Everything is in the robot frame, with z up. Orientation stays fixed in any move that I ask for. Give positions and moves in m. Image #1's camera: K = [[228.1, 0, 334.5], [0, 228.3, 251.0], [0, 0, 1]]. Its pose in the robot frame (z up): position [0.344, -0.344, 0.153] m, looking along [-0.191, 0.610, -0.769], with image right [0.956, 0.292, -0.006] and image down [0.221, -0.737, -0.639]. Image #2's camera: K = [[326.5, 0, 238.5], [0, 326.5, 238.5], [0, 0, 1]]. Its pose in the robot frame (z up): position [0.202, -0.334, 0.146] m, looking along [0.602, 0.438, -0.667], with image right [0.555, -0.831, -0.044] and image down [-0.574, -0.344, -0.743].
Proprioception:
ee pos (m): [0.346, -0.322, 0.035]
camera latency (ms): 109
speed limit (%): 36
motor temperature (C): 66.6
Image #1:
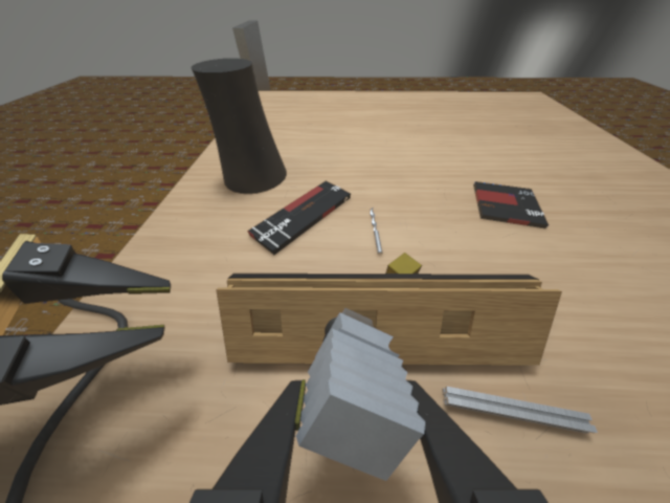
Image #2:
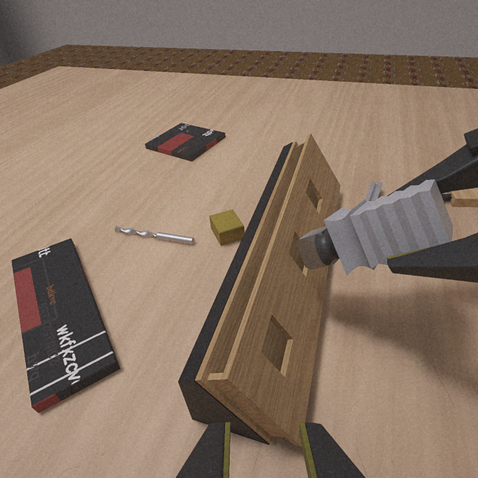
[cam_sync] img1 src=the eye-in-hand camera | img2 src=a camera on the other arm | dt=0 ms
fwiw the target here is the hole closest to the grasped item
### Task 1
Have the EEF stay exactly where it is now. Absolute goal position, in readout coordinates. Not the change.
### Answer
[0.346, -0.322, 0.035]
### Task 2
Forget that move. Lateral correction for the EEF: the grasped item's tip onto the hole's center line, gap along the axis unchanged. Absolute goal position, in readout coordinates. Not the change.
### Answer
[0.354, -0.323, 0.030]
